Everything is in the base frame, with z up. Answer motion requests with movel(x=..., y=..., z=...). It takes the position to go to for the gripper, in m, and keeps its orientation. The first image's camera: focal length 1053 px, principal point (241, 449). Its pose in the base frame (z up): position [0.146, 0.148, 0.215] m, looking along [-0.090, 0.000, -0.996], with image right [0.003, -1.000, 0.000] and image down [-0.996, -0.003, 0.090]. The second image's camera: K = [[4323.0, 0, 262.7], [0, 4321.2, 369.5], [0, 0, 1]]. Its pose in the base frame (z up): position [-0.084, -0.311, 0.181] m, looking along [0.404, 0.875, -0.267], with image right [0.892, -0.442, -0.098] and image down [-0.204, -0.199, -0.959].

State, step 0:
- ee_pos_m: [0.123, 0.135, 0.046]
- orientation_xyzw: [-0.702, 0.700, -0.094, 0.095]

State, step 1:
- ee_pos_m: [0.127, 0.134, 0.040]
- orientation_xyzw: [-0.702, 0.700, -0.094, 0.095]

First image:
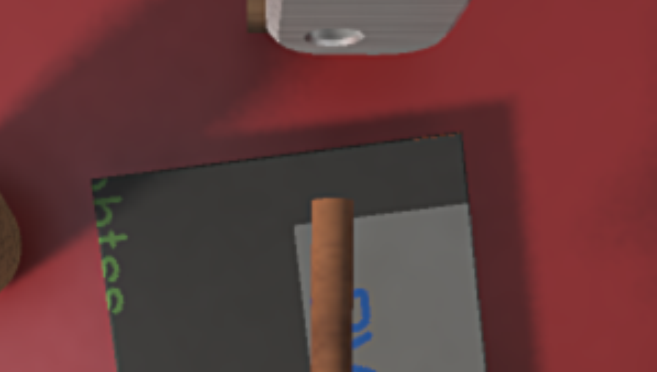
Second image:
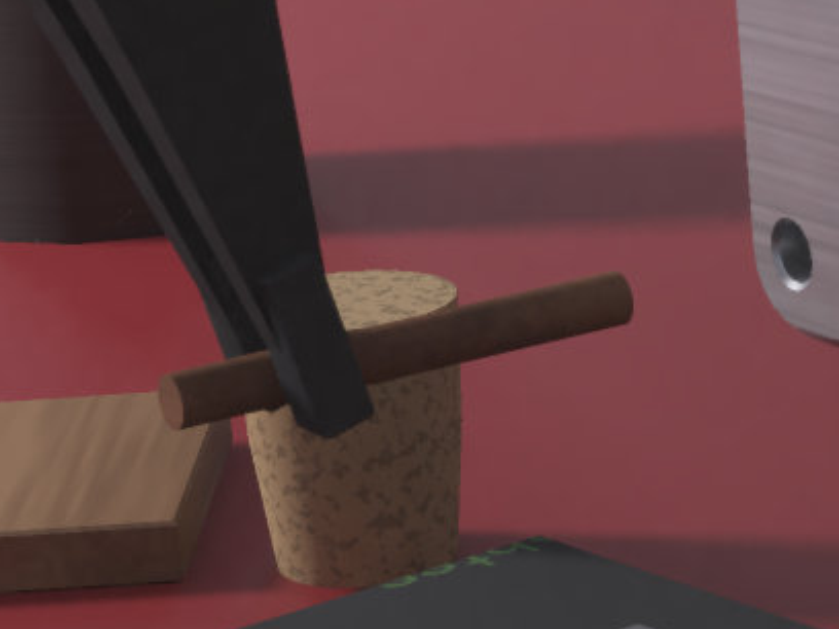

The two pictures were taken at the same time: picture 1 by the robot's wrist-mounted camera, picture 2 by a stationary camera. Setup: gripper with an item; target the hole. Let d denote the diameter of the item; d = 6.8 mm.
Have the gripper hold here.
movel(x=0.127, y=0.134, z=0.040)
